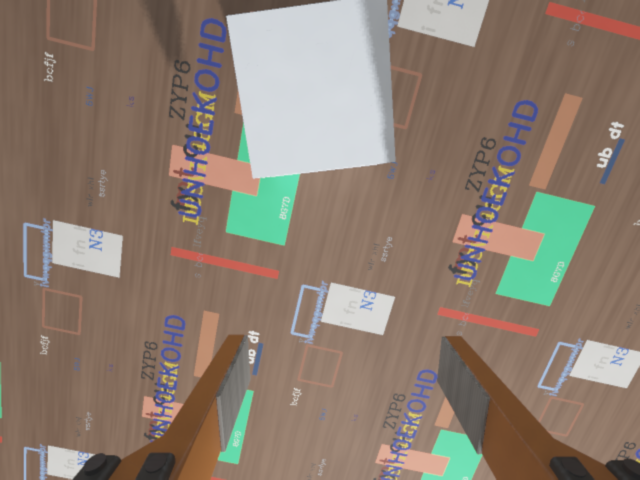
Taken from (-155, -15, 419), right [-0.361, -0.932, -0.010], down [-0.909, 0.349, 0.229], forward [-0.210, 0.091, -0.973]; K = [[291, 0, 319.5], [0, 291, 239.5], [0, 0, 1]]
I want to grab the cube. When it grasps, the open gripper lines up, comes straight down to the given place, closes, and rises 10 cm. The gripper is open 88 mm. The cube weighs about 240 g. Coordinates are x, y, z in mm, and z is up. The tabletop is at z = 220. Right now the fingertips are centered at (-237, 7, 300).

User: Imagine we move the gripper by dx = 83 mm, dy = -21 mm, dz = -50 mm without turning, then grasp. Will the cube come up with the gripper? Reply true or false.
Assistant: true
